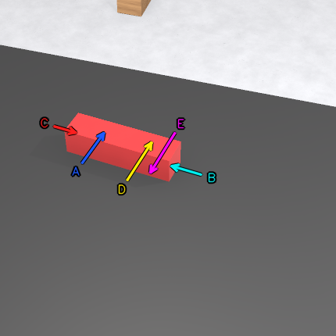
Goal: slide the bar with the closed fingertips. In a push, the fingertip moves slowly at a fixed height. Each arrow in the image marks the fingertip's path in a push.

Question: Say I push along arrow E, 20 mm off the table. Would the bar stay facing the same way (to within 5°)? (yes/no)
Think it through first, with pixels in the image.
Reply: The push goes from (174, 133) to (150, 172).
In the image, it goes mostly down.
The center of mass is at (122, 146).
The push's line passes right of the center of mass.
Pushing down, right of the center of mass, turns it clockwise.
Answer: no
